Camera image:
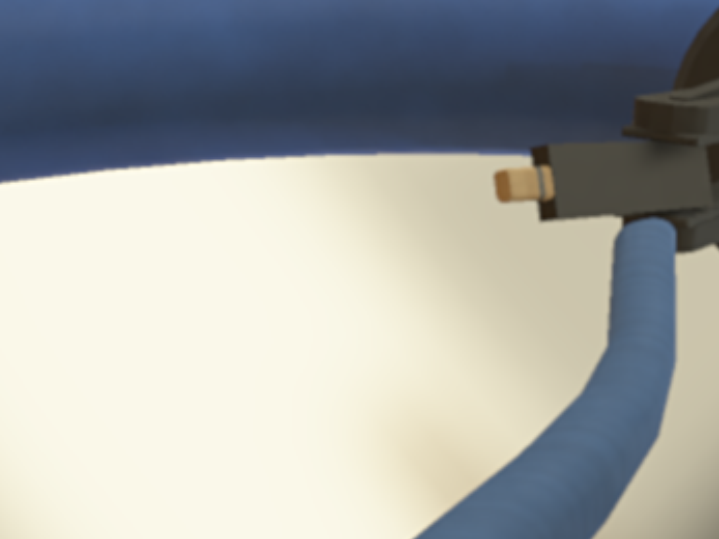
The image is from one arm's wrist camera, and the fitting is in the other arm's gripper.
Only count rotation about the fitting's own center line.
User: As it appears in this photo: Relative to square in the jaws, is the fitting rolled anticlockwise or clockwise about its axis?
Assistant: anticlockwise
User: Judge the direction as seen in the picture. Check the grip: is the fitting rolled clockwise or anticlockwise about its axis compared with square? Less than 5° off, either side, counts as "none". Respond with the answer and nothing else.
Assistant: anticlockwise
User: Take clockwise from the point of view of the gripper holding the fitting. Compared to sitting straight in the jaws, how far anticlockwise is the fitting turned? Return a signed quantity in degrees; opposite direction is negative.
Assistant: -17
